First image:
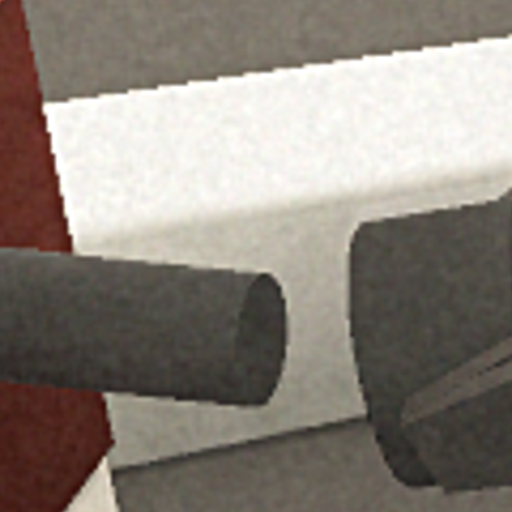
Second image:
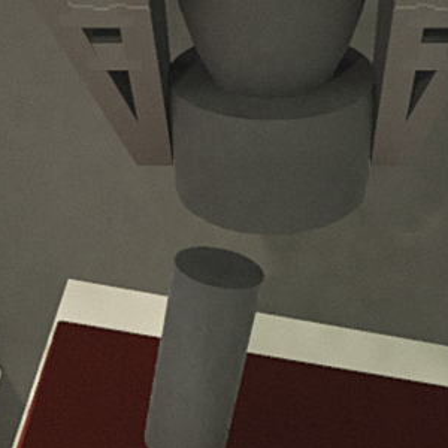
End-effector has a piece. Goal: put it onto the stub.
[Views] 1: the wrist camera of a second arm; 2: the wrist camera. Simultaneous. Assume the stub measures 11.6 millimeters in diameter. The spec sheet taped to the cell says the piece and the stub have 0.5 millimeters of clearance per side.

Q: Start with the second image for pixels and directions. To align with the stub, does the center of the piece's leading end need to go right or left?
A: Left
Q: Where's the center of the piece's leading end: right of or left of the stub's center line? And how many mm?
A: Right, 4 mm
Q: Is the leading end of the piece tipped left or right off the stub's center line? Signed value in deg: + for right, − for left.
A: 11
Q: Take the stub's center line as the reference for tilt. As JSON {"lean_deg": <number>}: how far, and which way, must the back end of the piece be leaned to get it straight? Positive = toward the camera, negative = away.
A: {"lean_deg": -11}
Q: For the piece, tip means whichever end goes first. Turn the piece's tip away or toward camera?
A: toward
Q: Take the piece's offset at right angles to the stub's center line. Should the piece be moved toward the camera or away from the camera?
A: away from the camera
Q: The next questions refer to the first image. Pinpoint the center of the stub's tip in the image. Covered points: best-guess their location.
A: (261, 340)
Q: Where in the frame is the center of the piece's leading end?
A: (387, 356)
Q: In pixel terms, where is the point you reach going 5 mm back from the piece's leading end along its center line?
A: (446, 346)
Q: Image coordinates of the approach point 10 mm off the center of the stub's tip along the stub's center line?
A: (374, 352)
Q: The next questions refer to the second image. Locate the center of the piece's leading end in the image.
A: (271, 183)
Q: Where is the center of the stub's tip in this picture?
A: (219, 267)
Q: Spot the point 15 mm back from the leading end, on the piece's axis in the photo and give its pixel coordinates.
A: (271, 57)
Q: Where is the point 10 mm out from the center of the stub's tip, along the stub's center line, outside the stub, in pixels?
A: (234, 192)
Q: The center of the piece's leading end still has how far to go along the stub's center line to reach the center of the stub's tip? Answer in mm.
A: 13 mm
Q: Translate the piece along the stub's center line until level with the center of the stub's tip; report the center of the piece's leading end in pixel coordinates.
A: (250, 281)
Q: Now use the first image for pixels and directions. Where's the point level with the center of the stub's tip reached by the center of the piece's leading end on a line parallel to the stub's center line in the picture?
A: (240, 341)
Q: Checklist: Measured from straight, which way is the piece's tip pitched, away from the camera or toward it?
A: The tip is pitched 5° toward the camera.
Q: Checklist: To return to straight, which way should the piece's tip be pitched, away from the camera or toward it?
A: The tip should be pitched 5° away from the camera.
